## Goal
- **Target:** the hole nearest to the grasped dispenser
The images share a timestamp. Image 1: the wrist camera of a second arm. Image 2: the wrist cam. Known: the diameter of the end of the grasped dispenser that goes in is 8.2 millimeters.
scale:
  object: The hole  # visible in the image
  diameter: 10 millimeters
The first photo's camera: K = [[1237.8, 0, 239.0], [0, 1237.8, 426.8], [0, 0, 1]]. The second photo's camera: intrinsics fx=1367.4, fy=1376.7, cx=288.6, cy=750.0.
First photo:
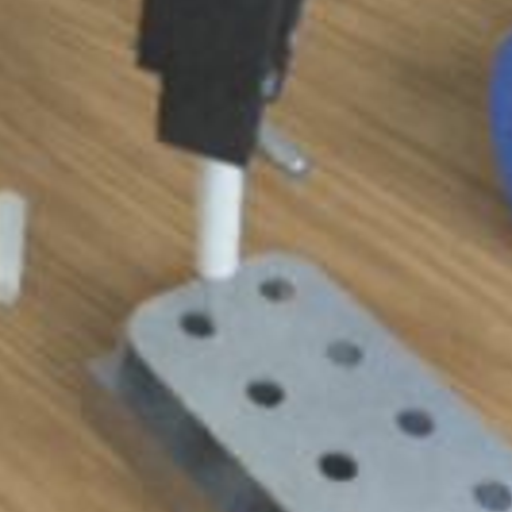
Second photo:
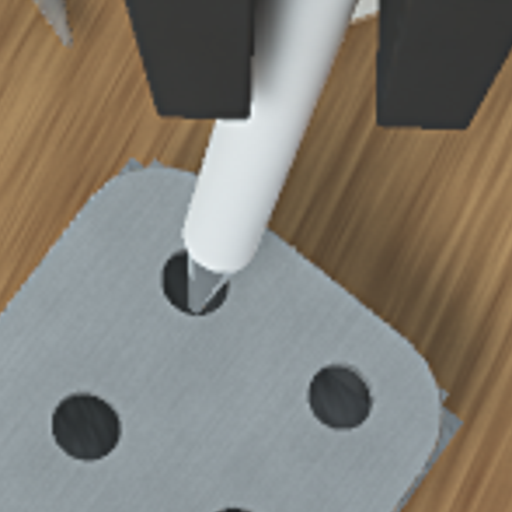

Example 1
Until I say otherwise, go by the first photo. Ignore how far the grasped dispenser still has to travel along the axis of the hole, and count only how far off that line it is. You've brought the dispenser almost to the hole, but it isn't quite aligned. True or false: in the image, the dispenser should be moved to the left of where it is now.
True

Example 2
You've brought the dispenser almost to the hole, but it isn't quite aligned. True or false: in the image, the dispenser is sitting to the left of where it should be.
False

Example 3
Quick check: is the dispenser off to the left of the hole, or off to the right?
It's off to the right.

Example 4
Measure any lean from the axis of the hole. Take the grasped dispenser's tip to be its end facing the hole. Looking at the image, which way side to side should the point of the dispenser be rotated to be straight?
Left

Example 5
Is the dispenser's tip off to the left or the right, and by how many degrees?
The right, 9°

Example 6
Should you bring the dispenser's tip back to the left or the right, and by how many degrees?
The left, 9°

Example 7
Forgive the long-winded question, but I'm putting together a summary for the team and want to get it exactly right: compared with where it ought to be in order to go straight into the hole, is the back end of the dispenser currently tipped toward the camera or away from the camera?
Away

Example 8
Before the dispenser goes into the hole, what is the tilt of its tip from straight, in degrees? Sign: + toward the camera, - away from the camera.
+5°

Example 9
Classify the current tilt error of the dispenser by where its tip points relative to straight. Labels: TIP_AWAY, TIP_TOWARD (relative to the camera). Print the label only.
TIP_TOWARD
